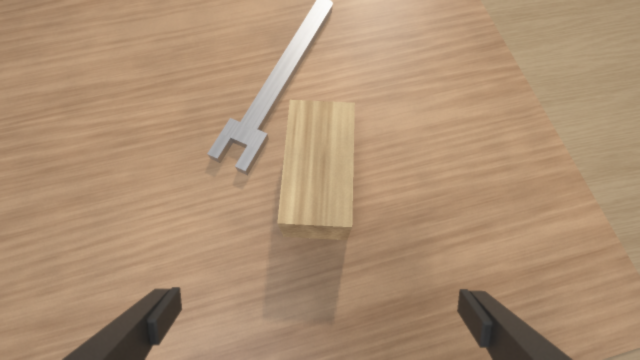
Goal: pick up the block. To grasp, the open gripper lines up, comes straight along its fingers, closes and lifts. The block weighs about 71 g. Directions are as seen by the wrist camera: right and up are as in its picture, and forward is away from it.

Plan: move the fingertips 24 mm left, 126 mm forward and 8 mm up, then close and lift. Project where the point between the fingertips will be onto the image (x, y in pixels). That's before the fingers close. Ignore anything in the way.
(282, 220)

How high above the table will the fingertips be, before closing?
8 mm

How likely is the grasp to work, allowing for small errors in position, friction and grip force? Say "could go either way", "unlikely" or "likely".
unlikely

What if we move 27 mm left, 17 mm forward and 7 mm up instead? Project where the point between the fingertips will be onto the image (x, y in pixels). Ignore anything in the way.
(236, 258)

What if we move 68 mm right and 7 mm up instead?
(561, 271)

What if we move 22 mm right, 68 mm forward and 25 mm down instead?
(365, 302)

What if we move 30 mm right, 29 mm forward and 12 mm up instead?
(403, 238)

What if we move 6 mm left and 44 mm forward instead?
(304, 262)

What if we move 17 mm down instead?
(319, 359)
